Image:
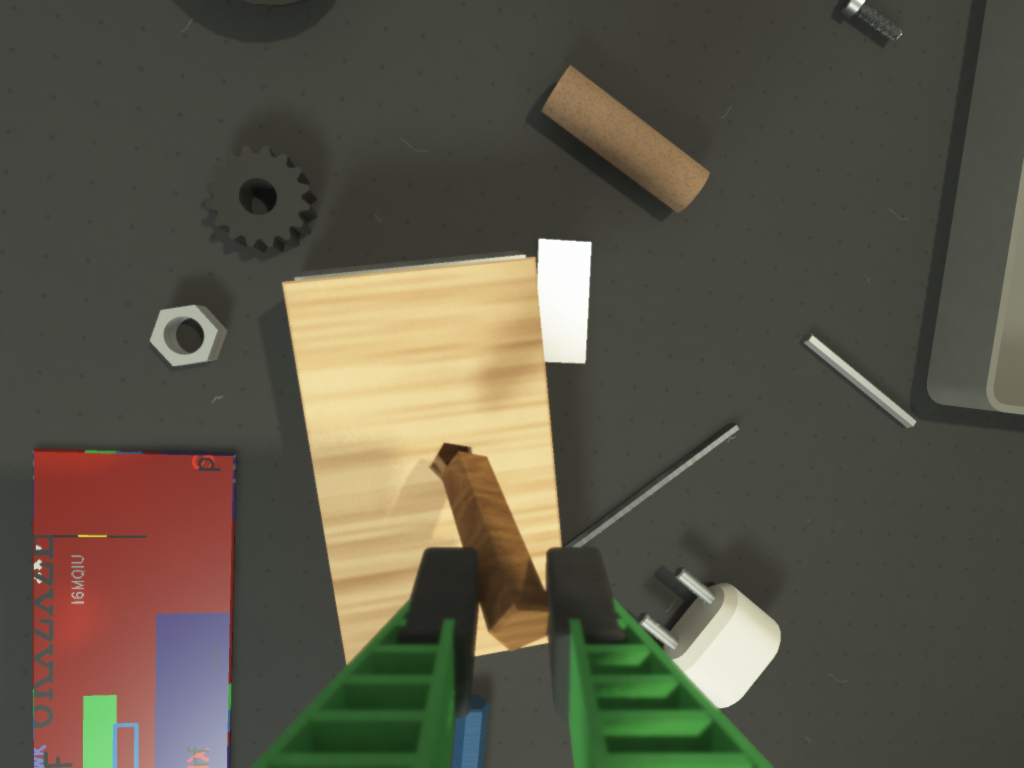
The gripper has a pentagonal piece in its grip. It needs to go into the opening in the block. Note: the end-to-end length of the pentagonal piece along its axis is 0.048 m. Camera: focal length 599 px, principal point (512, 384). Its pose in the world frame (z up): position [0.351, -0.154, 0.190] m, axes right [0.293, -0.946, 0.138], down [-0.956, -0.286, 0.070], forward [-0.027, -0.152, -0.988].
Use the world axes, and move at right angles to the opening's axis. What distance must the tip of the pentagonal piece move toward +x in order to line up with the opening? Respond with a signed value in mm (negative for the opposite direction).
-4.4
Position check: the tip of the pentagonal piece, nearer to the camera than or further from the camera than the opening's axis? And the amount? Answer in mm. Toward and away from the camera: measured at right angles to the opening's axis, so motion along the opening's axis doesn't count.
nearer, 3.7 mm
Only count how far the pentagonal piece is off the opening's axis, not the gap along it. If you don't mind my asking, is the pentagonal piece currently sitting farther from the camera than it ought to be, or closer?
closer
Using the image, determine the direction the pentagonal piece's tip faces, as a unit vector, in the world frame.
[0.33, 0.26, -0.90]
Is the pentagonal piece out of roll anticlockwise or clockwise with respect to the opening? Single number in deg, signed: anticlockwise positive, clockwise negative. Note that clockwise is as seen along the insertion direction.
-6
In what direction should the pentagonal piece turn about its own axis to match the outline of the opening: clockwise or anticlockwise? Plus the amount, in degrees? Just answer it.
anticlockwise, 6 degrees
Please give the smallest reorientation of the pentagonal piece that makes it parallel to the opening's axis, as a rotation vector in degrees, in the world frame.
[-13, 15, -1]
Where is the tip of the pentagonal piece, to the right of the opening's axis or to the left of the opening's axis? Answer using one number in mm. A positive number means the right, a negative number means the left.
2.5
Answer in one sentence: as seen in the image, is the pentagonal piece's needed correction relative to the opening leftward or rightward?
Its needed correction is leftward.
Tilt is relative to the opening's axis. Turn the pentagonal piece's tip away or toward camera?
away
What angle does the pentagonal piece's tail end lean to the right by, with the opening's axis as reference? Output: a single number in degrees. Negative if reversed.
5
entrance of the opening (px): (454, 463)
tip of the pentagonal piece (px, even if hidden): (465, 469)
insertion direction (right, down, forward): [-0.15, -0.16, 0.98]
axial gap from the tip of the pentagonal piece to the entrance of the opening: 18.6 mm
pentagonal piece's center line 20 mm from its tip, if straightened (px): (472, 498)
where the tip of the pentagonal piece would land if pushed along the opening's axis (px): (460, 448)
